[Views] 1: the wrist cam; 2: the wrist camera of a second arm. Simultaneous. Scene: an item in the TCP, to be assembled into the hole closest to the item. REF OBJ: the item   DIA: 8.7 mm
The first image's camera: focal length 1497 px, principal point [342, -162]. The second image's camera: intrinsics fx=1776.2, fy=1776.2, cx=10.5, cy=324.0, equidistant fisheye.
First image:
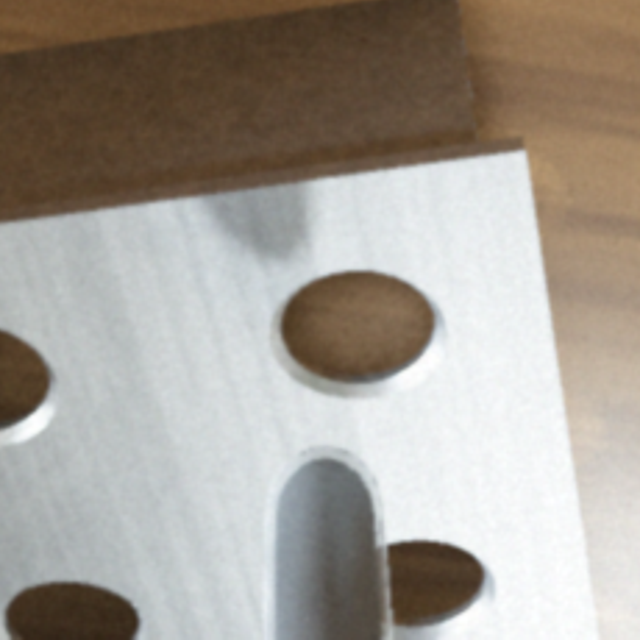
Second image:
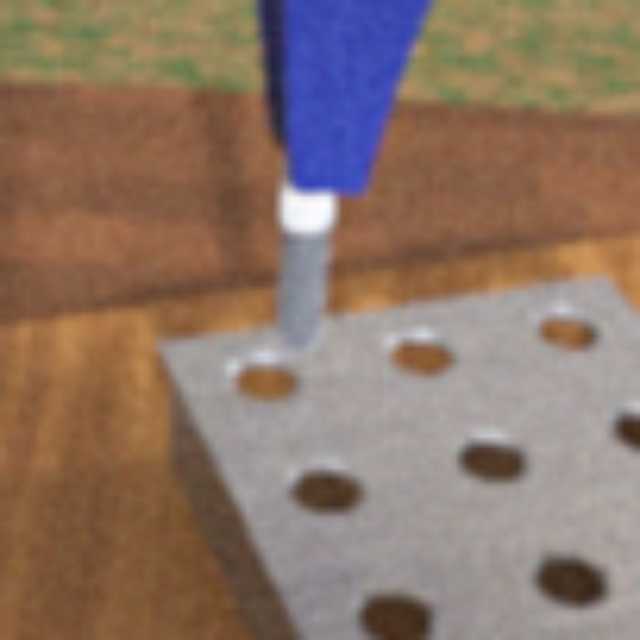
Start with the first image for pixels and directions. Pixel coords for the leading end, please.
[324, 461]
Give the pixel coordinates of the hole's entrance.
[358, 336]
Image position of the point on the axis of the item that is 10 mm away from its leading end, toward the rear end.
[326, 577]
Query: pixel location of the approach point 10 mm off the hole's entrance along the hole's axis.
[360, 439]
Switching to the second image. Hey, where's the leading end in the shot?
[297, 351]
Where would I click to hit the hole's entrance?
[265, 378]
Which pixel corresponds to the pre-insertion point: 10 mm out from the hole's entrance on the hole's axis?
[269, 334]
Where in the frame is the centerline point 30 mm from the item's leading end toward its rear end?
[306, 209]
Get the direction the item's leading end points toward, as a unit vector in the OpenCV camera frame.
[0.04, 0.82, 0.57]
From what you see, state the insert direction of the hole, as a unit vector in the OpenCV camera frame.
[0.01, 0.81, 0.59]
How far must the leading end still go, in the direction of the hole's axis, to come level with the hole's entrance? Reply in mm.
8 mm
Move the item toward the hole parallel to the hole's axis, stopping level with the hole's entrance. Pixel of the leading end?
[293, 386]
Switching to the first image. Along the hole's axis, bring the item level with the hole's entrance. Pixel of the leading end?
[324, 379]
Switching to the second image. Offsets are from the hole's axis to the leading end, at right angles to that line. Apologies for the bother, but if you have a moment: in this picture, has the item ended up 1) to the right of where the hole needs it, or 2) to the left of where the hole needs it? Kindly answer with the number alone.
1
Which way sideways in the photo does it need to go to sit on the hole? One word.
left
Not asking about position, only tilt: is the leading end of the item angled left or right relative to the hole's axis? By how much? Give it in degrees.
right, 2°
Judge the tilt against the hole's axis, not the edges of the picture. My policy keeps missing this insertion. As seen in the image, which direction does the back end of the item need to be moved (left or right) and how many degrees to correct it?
Right, 2 degrees
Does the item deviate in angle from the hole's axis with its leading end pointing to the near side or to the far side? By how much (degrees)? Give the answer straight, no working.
near side, 1°
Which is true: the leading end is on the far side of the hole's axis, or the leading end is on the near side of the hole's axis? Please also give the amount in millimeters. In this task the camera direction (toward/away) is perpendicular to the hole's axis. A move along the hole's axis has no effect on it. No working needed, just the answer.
near side, 2 mm
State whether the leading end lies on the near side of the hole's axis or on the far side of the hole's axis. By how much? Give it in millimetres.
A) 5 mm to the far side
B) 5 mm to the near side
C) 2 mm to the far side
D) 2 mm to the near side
D
